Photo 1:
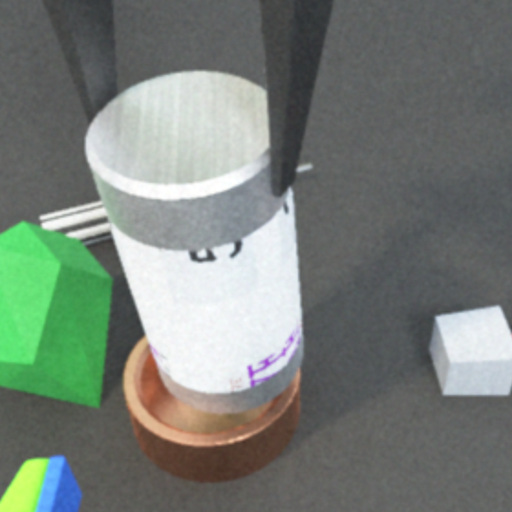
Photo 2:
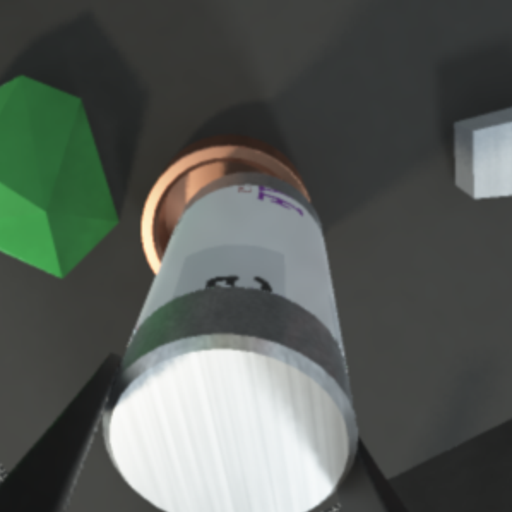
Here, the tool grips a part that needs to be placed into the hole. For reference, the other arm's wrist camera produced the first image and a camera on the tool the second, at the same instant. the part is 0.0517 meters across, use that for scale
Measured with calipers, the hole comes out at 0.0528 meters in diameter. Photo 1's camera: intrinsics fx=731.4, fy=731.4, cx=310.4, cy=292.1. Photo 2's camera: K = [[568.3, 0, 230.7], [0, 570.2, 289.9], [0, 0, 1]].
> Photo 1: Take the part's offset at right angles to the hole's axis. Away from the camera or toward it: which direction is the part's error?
Toward the camera.
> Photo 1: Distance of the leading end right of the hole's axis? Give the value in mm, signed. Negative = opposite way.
7.5
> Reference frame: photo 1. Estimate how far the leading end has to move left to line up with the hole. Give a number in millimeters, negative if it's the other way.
7.5
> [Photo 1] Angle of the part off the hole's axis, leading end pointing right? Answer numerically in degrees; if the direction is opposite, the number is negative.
3
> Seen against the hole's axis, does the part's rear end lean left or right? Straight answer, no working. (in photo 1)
Left
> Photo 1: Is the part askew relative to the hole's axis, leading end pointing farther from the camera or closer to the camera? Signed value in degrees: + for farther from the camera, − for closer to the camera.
4
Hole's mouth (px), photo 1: (212, 369)
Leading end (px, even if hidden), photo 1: (231, 354)
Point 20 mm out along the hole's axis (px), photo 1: (207, 333)
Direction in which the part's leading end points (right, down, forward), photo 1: [0.03, 0.65, 0.76]
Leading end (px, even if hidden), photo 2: (248, 241)
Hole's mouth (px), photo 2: (228, 234)
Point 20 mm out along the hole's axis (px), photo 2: (226, 254)
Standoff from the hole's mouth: 8.9 mm
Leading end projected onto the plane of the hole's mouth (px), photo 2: (248, 233)
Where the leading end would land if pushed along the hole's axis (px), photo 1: (232, 370)
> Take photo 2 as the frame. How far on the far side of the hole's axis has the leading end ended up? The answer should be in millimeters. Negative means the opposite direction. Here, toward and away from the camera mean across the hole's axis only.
-0.8
